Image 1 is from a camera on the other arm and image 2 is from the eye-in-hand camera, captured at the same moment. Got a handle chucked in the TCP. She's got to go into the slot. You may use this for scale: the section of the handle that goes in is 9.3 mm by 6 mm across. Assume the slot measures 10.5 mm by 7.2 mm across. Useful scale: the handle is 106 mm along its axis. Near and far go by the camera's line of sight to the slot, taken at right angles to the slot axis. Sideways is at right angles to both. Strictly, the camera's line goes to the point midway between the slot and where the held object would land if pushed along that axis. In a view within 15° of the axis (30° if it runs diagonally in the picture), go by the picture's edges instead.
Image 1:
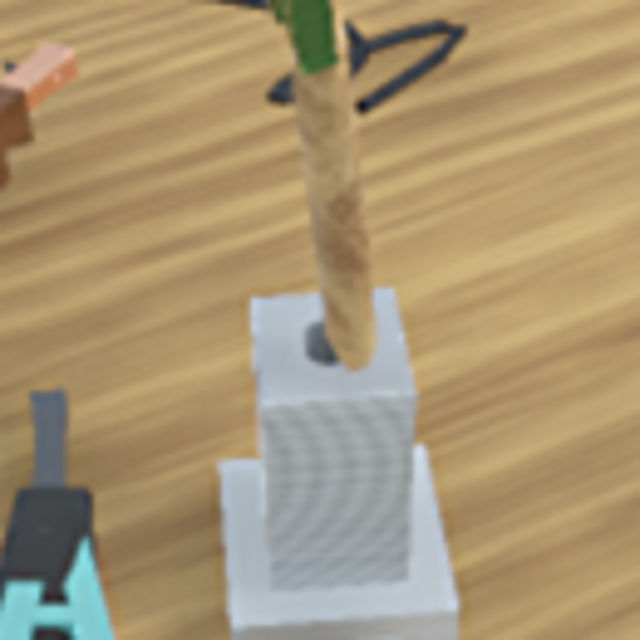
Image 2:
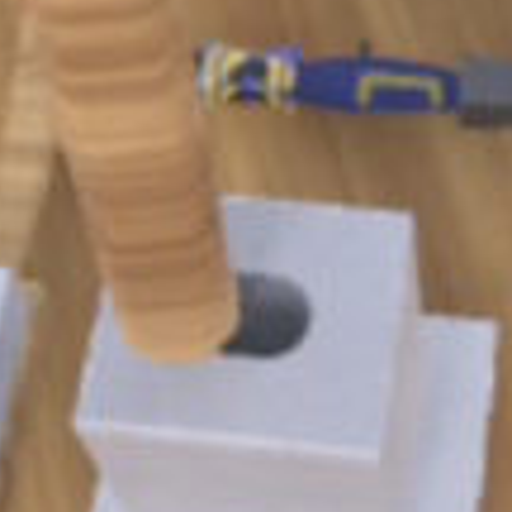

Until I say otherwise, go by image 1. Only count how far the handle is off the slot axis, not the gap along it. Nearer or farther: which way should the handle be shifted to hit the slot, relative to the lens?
Farther

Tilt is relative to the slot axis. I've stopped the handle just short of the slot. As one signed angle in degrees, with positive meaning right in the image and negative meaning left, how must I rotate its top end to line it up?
5°

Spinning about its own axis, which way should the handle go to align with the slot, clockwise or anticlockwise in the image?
It should go clockwise.

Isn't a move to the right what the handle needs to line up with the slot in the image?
No

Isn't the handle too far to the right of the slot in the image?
Yes
